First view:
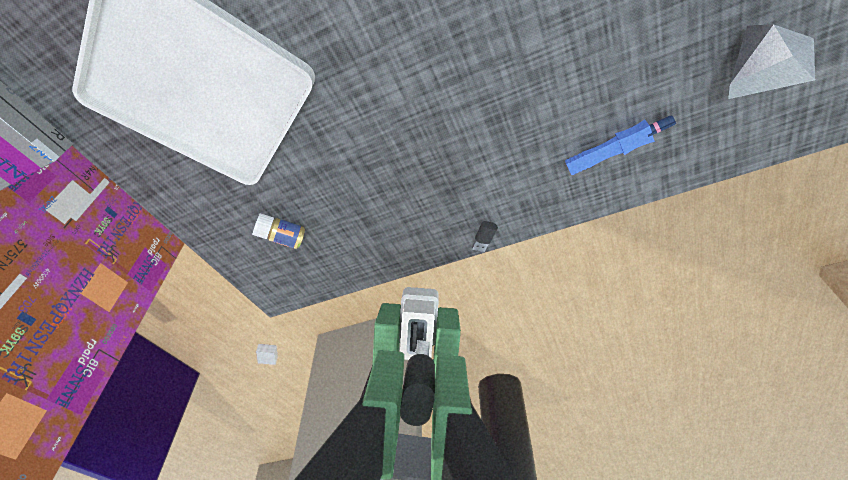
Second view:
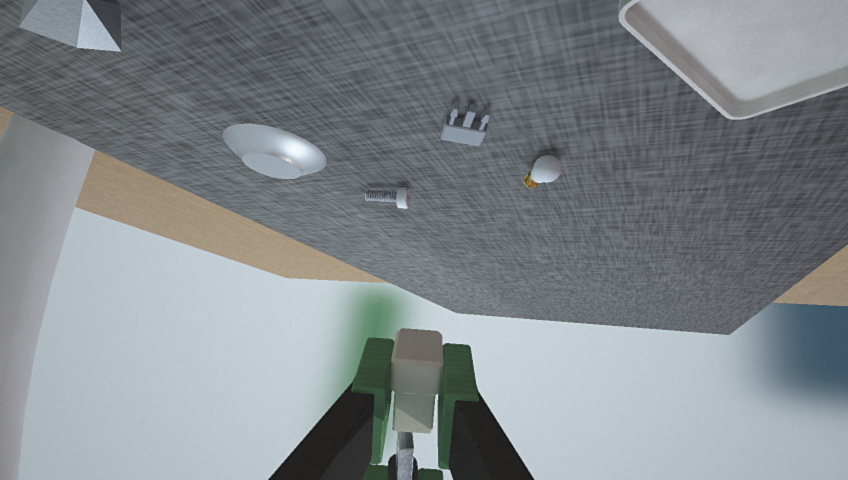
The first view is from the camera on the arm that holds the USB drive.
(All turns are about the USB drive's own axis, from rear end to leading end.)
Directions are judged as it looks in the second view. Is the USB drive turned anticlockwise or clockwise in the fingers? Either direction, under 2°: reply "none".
Anticlockwise
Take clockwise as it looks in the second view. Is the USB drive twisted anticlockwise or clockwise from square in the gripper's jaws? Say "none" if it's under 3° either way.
Anticlockwise
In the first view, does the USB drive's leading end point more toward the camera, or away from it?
Away
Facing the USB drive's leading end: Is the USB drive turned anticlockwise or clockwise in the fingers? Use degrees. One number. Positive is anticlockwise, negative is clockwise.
7
